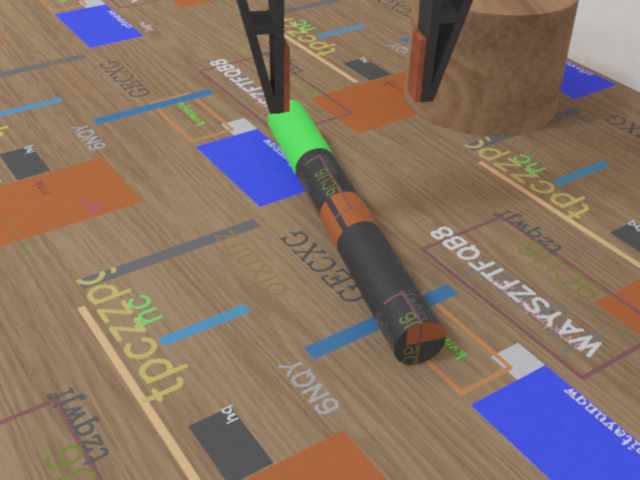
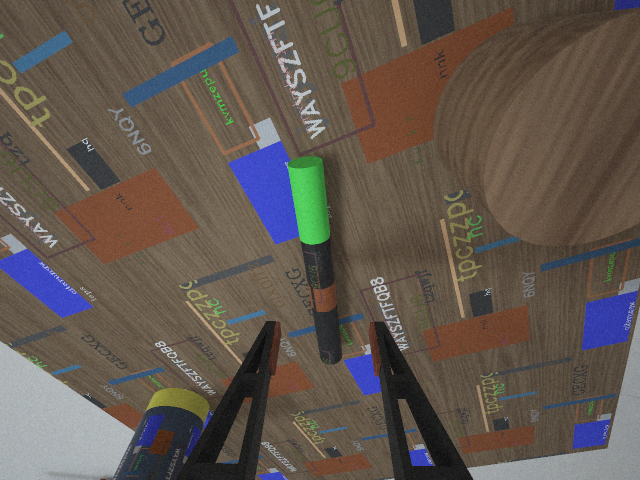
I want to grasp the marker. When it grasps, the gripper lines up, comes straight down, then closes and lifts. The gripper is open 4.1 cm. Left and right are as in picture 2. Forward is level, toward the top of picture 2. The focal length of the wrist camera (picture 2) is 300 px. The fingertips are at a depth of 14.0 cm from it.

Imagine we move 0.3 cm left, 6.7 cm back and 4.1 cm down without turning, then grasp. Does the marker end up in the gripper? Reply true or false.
true

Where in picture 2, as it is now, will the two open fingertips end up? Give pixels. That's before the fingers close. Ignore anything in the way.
[290, 346] and [349, 346]

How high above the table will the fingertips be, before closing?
0.7 cm

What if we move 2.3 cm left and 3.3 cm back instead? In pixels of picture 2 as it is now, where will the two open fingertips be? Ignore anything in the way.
[242, 369] and [319, 370]

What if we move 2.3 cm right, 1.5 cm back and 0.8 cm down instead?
[330, 335] and [410, 336]
